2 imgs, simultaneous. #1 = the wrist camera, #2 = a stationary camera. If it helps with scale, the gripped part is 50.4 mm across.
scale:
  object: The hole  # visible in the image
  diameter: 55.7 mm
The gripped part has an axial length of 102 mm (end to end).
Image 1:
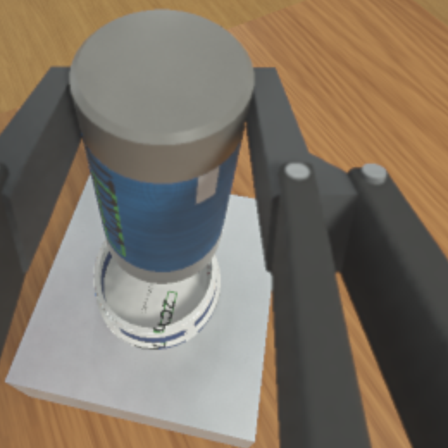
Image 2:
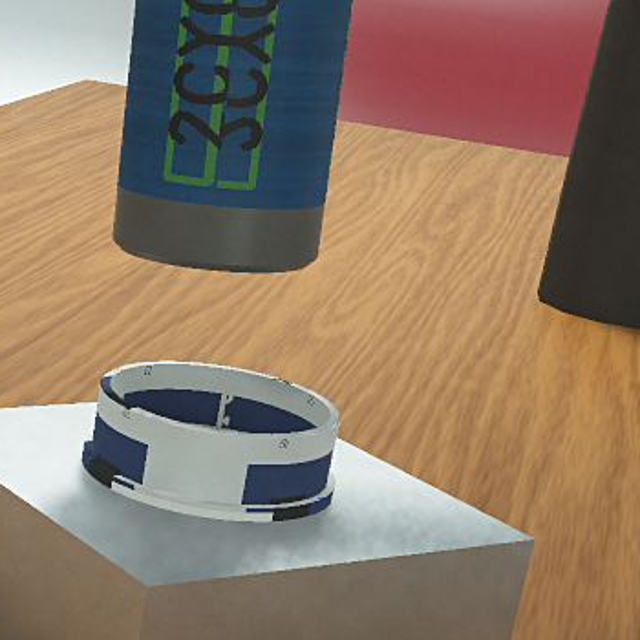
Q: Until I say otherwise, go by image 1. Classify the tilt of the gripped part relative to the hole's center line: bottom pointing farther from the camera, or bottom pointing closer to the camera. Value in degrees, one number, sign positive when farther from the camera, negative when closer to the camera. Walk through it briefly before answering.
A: If it were straight, the gripped part would be seen about 26° from end-on
It's seen about 25° from end-on
Its rear end leans 26 - 25 = 1° closer to the camera, so its bottom points farther from the camera
So: 1
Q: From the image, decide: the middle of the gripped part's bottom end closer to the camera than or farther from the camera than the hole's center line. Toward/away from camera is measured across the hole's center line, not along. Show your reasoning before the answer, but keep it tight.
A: Image 1: bottom at (164, 227), hole at (155, 267)
Image 2: bottom at (213, 254), hole at (219, 396)
Let g be the gap along the axis, d the offset away from image 1's camera, and s the offset to the right in image 1
s ≈ 7.0 mm
In image 1 it looks 15.1 mm out along the axis: 0.36 g + 0.93 d - 0.04 s = 15.1
In image 2 it looks 34.3 mm out along the axis: 0.96 g - 0.25 d + 0.12 s = 34.3
Solving: g = 35.6 mm, d = 2.8 mm
So: farther
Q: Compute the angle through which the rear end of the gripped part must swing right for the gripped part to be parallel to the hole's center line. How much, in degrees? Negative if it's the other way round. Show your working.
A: Bottom at (164, 227)
50 mm back along its center line: (163, 166)
If it were straight, that would be at (155, 166)
The difference has a component of 8.5 px right
At about 2.82 px/mm, that's 8.5 / 2.82 = 3.0 mm
Its rear end leans asin(3.0 / 50) = 3° that way, so its bottom points left
So: -3
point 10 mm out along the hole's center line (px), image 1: (154, 259)
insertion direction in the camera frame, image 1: [0.00, 0.64, 0.77]
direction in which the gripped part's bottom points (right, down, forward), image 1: [-0.07, 0.64, 0.77]
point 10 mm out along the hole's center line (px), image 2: (226, 358)
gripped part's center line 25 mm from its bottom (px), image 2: (225, 151)
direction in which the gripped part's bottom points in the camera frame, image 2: [-0.07, 0.95, 0.32]
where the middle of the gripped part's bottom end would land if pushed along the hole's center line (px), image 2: (190, 391)
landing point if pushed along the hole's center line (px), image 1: (168, 258)
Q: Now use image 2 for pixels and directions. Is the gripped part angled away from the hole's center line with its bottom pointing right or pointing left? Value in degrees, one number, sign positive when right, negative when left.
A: 3
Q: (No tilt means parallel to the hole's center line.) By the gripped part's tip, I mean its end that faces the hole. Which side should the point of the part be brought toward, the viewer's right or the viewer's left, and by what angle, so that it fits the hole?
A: The viewer's left, 3°
